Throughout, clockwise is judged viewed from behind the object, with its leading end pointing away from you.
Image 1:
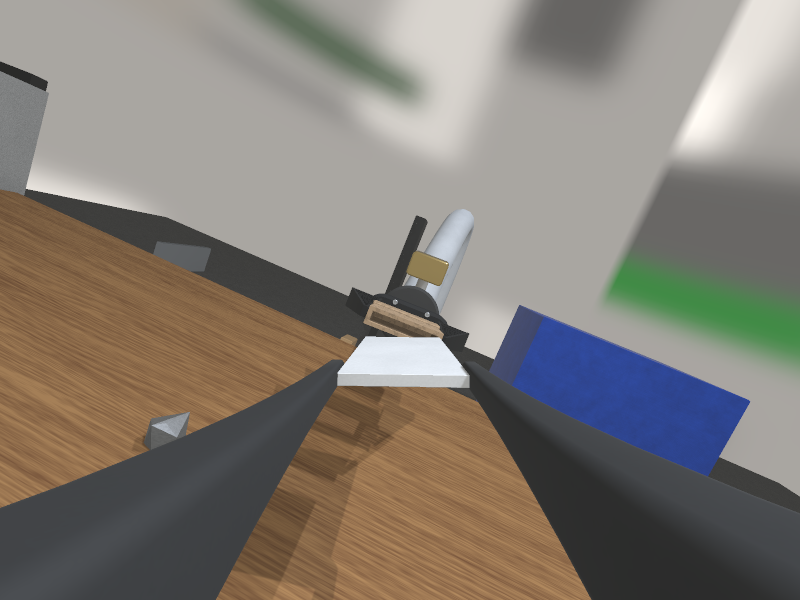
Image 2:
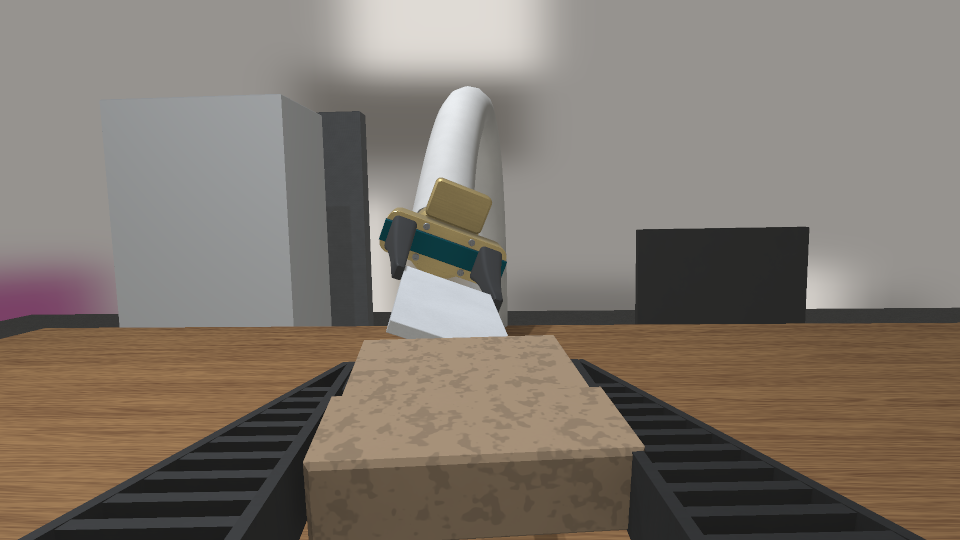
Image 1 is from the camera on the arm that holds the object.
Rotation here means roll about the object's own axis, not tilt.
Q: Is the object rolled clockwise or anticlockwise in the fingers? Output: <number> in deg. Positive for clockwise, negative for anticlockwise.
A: 0
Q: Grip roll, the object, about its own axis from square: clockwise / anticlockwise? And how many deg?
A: 0°
